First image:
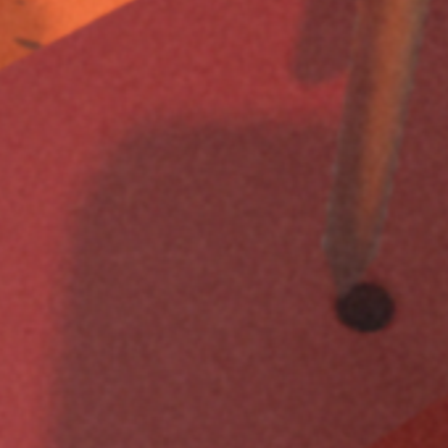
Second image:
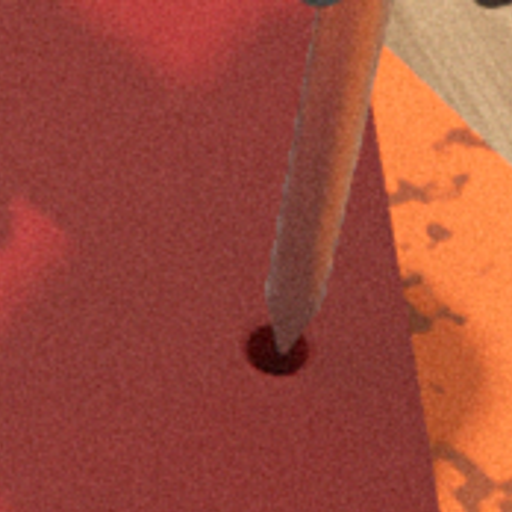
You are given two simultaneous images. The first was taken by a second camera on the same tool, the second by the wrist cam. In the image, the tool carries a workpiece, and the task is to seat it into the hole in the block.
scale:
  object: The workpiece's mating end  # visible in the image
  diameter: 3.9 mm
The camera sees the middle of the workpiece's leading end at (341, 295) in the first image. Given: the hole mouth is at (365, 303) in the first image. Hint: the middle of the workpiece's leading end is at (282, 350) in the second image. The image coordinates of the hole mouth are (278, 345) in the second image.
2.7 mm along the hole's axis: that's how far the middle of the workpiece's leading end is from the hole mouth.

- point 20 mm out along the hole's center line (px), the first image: (398, 110)
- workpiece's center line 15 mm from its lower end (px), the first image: (366, 156)
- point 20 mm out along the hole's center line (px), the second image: (309, 138)
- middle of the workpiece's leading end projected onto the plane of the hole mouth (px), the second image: (279, 373)
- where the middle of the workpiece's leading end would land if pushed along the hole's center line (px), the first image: (338, 317)
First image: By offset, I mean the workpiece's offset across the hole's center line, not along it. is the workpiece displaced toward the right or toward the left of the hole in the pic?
toward the left
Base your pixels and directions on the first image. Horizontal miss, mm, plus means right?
-1.9 mm
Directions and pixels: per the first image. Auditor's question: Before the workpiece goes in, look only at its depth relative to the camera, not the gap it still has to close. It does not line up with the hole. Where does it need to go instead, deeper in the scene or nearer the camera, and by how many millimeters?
Deeper in the scene, 1.6 mm
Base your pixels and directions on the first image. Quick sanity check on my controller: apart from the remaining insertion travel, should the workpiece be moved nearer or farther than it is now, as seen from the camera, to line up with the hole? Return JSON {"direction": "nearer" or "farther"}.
{"direction": "farther"}
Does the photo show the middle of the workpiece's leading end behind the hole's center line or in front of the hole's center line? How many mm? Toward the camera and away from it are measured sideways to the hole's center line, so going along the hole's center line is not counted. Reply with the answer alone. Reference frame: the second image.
2.4 mm in front
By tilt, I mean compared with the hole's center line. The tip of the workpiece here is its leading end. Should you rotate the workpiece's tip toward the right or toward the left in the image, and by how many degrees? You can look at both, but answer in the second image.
Toward the right, 1.9°
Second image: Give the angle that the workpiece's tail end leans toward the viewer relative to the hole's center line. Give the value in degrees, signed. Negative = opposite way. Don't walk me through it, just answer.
-0.3
